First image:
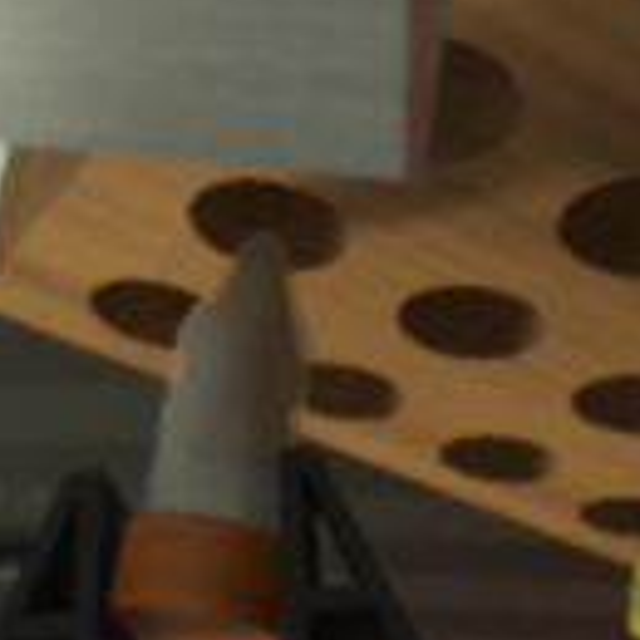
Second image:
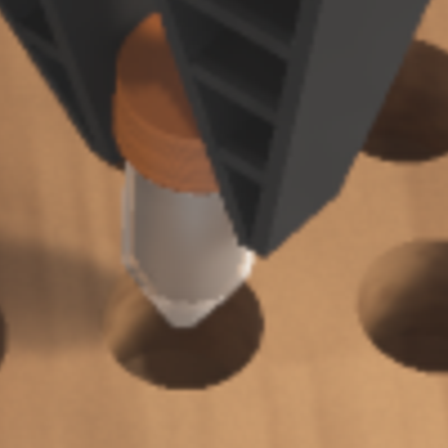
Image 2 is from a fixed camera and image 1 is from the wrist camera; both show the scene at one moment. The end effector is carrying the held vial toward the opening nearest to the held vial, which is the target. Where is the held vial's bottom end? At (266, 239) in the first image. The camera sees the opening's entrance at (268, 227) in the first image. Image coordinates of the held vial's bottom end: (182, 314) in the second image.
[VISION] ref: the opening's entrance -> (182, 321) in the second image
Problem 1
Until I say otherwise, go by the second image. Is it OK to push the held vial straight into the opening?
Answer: Yes. It's lined up and straight, so guide it straight in.
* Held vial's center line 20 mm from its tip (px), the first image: (234, 408)
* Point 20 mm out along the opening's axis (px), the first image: (236, 395)
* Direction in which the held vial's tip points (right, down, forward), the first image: [0.16, -0.95, 0.28]
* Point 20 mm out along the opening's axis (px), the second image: (190, 216)
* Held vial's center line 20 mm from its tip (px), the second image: (190, 208)
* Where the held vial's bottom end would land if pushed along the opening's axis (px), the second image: (181, 321)
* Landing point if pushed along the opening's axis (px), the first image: (269, 227)

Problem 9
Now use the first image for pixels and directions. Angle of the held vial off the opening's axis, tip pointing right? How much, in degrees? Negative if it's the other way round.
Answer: 0
